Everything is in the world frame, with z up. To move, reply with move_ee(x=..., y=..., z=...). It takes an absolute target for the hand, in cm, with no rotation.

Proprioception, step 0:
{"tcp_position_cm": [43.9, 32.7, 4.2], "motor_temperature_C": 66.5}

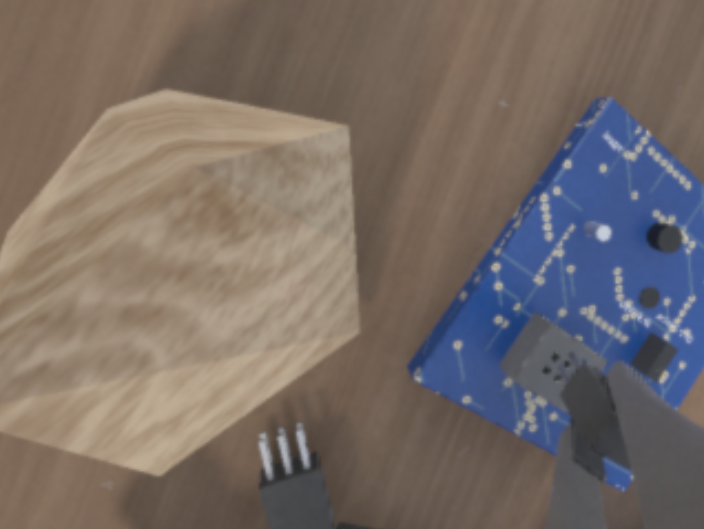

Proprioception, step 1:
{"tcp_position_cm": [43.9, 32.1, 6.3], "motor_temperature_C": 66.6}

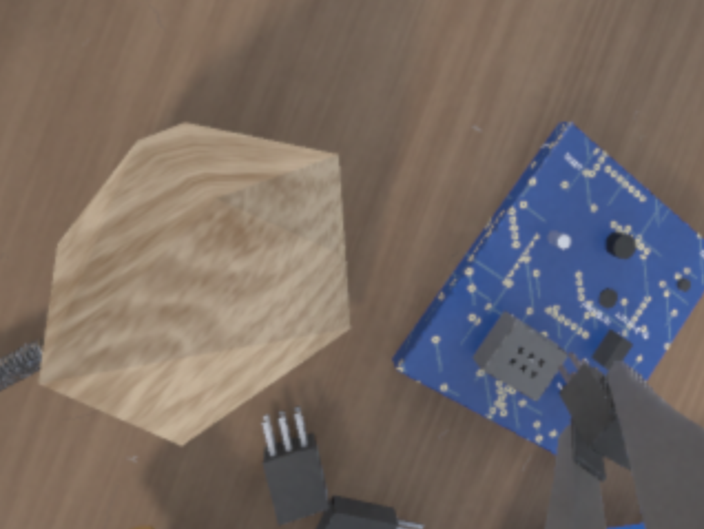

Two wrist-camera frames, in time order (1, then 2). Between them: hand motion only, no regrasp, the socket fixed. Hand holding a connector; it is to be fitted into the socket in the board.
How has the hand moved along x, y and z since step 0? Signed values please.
[0.0, -0.6, 2.1]
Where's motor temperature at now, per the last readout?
66.6 C
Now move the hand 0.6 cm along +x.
move_ee(x=44.5, y=32.1, z=6.3)
